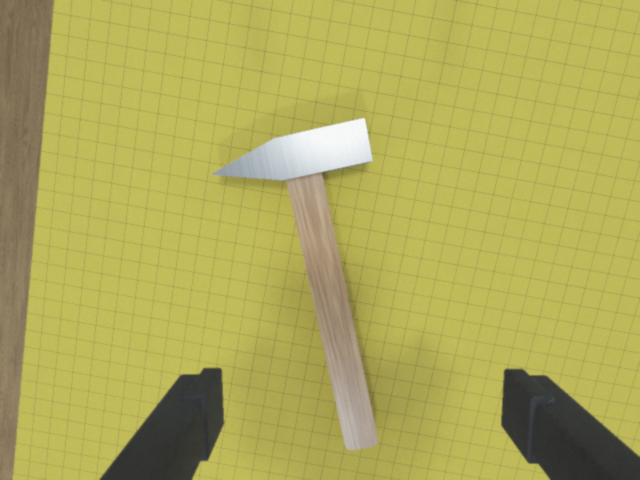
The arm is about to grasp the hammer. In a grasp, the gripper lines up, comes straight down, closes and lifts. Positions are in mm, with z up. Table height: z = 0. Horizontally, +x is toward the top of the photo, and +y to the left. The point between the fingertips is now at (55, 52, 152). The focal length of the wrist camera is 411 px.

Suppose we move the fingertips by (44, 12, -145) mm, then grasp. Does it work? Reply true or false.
true

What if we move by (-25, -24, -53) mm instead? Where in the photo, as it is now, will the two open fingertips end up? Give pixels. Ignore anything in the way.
(309, 390) and (502, 390)

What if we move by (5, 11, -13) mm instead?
(201, 362) and (453, 363)

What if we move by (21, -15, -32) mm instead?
(283, 299) and (510, 299)

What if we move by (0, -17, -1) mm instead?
(281, 394) and (558, 395)
